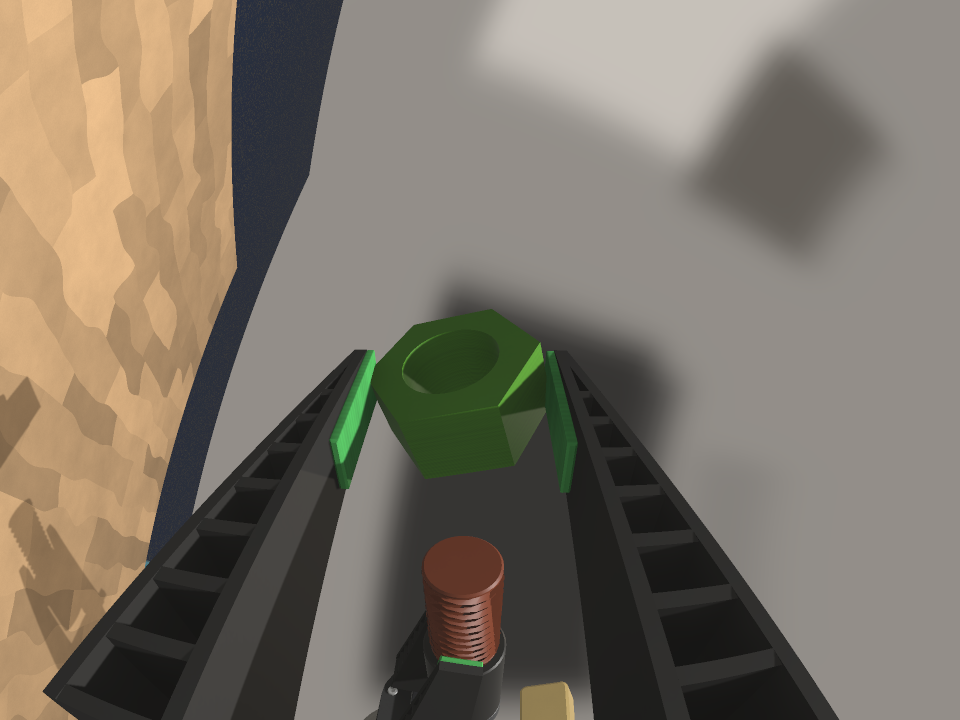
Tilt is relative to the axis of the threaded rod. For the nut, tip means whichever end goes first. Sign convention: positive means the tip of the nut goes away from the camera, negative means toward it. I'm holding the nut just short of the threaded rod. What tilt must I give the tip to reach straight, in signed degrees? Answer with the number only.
-10

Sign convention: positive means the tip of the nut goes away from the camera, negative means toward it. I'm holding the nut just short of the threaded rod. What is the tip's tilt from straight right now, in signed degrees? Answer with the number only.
10

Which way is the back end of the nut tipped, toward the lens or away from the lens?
Toward the lens

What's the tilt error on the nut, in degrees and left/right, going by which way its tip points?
14° right

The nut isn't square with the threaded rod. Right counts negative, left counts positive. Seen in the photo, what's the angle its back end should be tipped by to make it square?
-14°

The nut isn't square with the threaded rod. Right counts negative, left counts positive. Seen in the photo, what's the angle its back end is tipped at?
14°

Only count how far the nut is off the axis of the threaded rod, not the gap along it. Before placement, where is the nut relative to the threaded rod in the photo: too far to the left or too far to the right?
It's too far to the right.

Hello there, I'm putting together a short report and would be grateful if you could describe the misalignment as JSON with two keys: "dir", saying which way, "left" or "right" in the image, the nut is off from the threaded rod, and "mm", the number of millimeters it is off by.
{"dir": "right", "mm": 2}

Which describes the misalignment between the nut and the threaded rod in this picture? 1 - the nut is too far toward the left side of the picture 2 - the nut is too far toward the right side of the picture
2

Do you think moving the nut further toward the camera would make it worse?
No
